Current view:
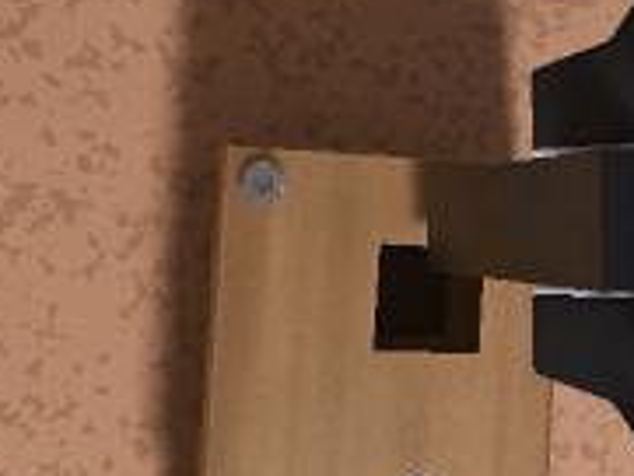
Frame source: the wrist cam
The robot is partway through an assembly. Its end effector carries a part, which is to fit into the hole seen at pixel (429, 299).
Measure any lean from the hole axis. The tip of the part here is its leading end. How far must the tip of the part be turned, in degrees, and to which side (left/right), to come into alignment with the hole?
4 degrees, right

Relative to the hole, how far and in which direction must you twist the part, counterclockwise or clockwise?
Twist it 4° clockwise.

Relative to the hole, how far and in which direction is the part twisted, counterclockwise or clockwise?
It's twisted 4° counterclockwise.

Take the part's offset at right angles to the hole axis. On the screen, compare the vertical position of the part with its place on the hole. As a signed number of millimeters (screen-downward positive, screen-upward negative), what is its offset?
-10.7 mm

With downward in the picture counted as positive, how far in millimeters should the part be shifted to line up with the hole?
+10.7 mm

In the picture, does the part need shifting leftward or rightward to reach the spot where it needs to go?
It needs shifting leftward.

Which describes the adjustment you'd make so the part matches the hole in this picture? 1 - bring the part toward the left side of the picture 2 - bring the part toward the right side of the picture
1

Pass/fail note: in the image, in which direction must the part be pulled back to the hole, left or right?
Left
